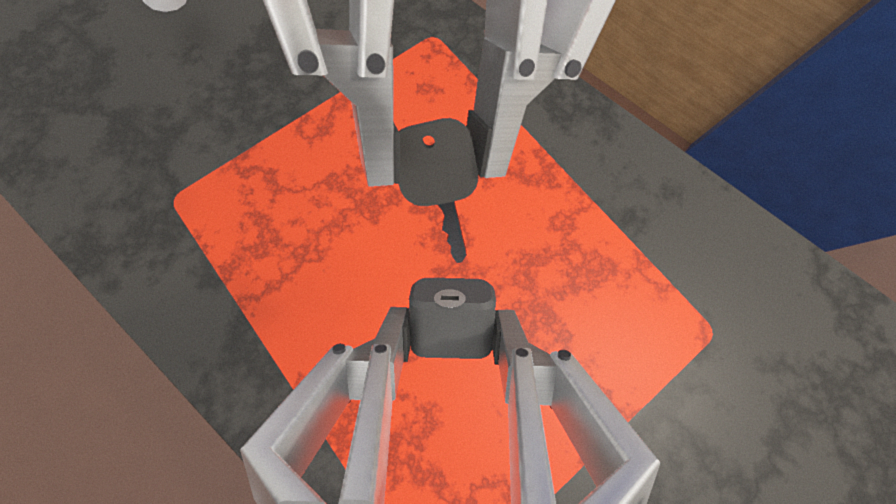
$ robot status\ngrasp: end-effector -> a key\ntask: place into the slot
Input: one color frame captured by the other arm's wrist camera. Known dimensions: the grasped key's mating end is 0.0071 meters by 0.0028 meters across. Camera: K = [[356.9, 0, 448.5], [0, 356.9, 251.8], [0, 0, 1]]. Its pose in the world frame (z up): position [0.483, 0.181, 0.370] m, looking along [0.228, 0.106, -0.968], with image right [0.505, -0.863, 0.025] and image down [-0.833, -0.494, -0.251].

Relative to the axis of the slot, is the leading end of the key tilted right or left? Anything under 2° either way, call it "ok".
Right
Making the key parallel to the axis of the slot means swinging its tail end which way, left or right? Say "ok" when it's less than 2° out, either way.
Right
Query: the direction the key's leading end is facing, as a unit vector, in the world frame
[-0.44, -0.54, -0.72]
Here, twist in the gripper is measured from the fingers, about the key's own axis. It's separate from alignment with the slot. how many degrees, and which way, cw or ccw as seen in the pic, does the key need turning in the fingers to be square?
21° ccw
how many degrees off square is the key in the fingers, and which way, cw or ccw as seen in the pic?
21° cw
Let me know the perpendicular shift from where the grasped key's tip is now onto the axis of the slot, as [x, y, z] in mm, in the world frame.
[-3.1, 2.4, 1.6]
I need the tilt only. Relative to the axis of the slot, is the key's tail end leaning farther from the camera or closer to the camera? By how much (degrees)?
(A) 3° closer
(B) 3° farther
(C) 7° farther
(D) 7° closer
D
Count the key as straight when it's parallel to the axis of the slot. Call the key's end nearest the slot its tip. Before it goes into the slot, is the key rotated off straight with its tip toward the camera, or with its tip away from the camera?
It's rotated with its tip away from the camera.
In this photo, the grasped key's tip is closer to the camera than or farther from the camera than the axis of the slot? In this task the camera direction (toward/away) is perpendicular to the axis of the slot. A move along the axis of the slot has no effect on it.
Farther
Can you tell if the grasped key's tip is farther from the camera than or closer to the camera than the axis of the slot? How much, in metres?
Farther, 0.002 m
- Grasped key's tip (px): (459, 260)
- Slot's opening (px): (449, 298)
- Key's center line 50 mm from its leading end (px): (427, 137)
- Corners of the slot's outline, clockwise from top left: (440, 295), (458, 296), (458, 300), (440, 300)
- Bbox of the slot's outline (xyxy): [440, 295, 458, 300]
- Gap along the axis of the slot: 0.016 m
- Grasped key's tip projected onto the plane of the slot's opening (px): (458, 295)
